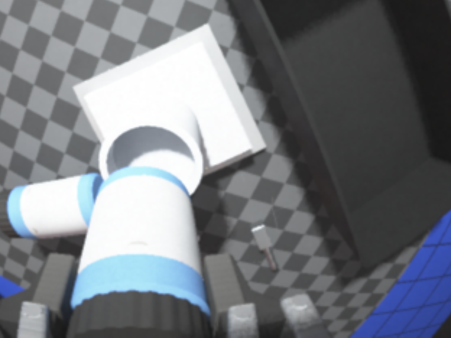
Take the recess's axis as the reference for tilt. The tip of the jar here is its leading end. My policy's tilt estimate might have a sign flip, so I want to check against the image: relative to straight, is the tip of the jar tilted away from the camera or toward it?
The tip is tilted toward the camera.

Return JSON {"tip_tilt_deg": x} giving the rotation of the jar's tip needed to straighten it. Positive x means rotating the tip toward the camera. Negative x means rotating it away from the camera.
{"tip_tilt_deg": -6}

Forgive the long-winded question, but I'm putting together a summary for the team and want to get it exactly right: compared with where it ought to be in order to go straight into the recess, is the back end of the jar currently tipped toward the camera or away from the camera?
Away

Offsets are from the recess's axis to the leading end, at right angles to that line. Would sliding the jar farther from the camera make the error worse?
Yes

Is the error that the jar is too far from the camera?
Yes

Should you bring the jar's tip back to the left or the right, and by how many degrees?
The right, 8°

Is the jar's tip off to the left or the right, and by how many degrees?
The left, 8°

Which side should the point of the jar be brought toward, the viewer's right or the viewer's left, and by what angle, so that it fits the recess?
The viewer's right, 8°
